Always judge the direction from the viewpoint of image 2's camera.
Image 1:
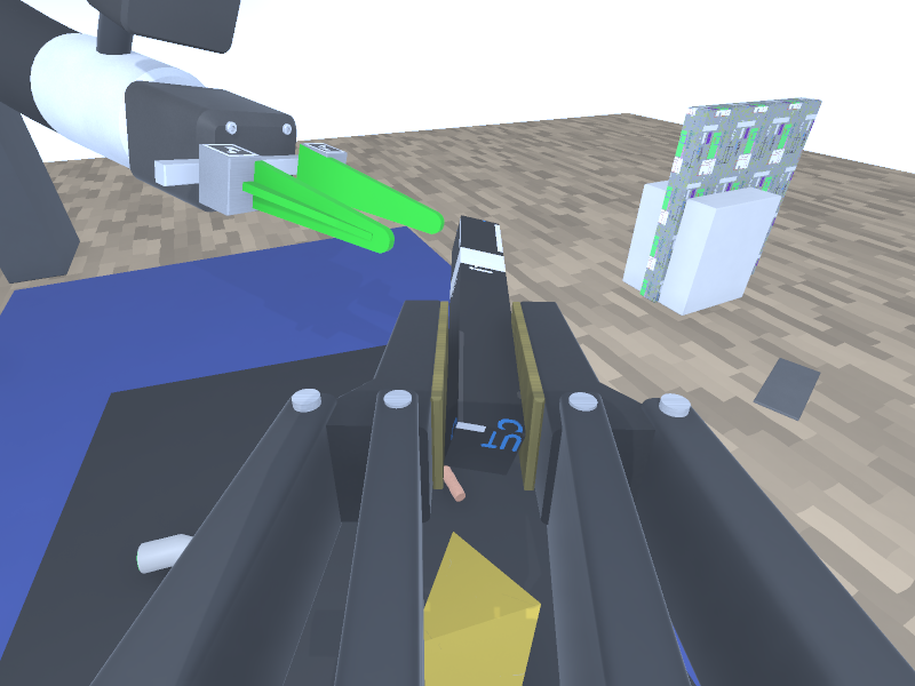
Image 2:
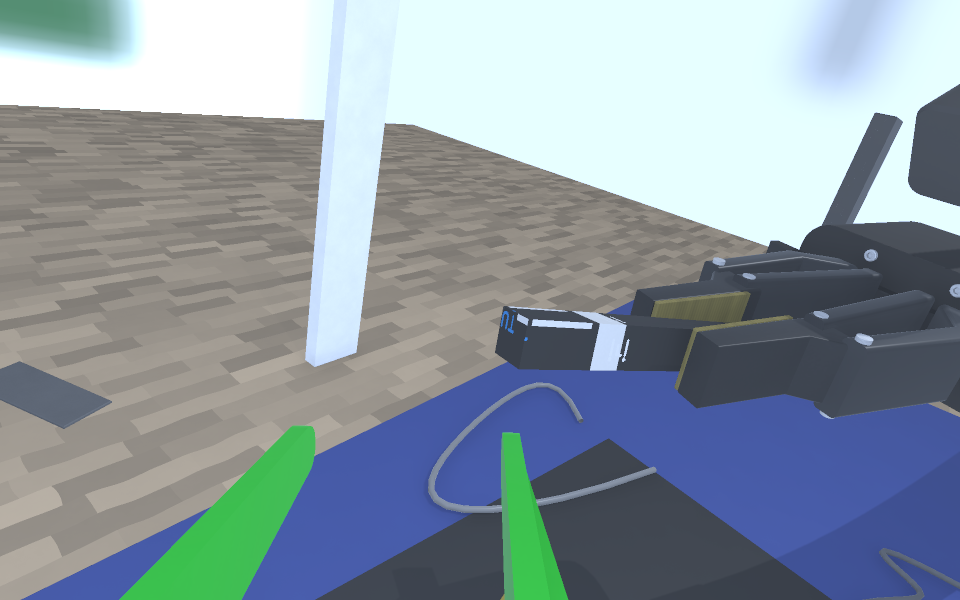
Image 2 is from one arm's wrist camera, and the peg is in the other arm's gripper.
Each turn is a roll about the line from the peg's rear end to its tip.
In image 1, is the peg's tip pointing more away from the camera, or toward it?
Away
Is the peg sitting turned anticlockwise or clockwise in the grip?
Anticlockwise
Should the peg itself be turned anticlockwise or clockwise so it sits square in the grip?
Clockwise
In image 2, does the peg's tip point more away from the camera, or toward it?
Toward
